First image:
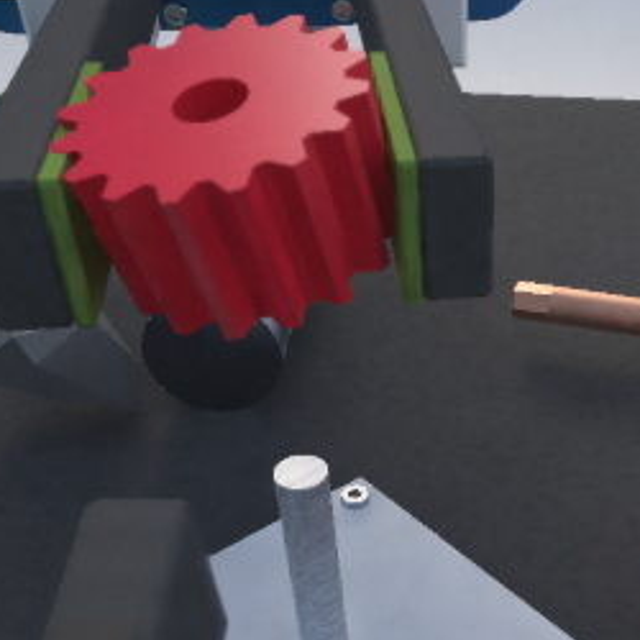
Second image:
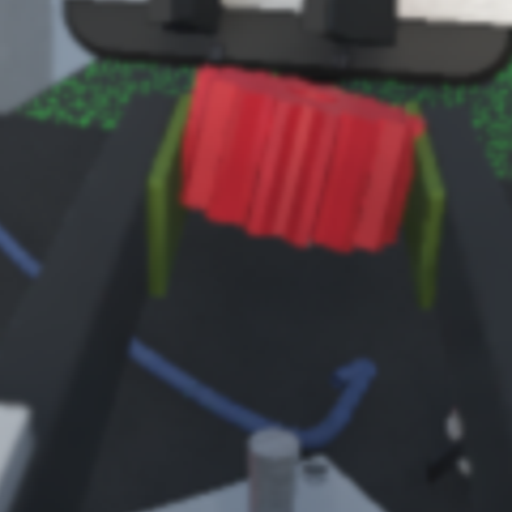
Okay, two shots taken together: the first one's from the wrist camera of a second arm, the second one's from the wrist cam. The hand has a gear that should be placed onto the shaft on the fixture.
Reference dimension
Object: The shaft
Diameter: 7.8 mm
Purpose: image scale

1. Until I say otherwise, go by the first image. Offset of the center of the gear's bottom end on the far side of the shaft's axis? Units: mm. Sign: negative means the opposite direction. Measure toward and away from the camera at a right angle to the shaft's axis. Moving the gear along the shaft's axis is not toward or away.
-4.6

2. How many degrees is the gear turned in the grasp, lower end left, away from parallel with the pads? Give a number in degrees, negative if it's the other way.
-11

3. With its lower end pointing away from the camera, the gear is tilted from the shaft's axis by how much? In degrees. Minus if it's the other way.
11

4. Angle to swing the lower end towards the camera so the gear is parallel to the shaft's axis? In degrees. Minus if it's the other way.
11

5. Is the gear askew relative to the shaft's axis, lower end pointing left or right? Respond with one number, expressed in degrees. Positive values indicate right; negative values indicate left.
11

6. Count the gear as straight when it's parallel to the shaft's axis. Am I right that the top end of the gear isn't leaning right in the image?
Yes
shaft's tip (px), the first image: (300, 471)
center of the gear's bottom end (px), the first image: (265, 237)
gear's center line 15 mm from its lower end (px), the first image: (221, 126)
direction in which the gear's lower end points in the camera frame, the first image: [0.13, 0.60, 0.79]
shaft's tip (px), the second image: (274, 443)
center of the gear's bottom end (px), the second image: (284, 212)
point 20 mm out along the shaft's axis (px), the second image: (278, 339)
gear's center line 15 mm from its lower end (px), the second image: (307, 116)
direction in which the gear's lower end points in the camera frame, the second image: [-0.22, 0.97, 0.04]
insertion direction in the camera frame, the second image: [-0.03, 0.97, 0.23]
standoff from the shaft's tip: 39.3 mm
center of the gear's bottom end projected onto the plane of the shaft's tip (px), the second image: (274, 427)
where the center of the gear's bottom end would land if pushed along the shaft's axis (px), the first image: (302, 491)

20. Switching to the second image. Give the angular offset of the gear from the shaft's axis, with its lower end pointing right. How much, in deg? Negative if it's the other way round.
-11
